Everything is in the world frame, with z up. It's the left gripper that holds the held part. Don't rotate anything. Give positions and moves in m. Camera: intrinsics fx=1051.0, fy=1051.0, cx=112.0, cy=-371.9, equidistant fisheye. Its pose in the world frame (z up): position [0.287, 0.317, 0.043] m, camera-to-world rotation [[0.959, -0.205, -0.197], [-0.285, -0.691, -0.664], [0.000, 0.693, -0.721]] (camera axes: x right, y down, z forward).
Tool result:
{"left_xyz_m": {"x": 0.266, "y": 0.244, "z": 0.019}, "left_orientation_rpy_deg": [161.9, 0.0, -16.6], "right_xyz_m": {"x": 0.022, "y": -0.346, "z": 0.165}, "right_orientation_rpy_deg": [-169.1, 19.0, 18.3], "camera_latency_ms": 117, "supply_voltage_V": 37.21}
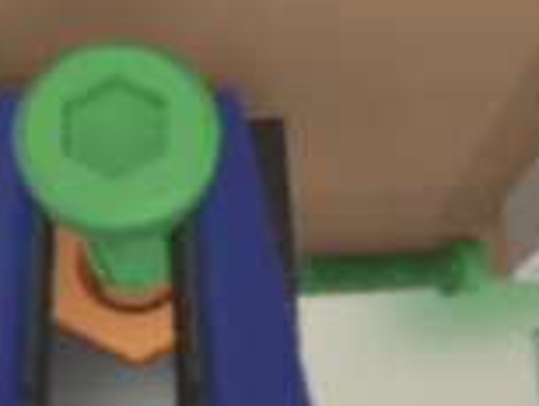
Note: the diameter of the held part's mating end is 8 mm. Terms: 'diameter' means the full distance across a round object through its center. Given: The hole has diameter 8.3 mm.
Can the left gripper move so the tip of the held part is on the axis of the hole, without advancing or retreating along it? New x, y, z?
{"x": 0.266, "y": 0.244, "z": 0.019}
